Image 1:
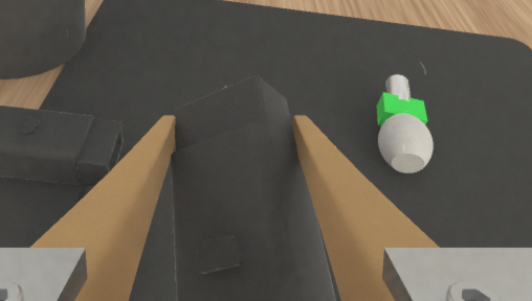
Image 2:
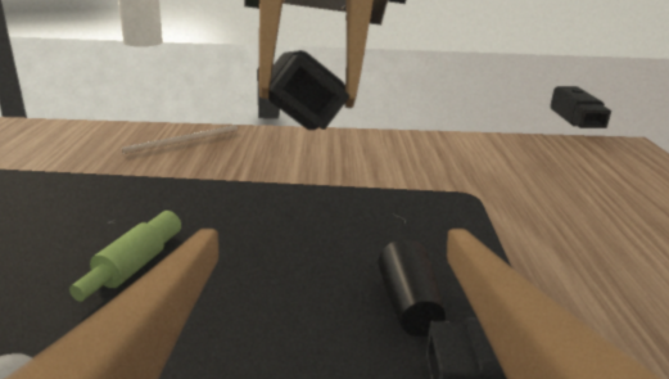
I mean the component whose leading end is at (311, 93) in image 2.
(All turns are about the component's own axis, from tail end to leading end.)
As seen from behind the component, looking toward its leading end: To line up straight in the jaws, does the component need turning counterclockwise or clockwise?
Clockwise
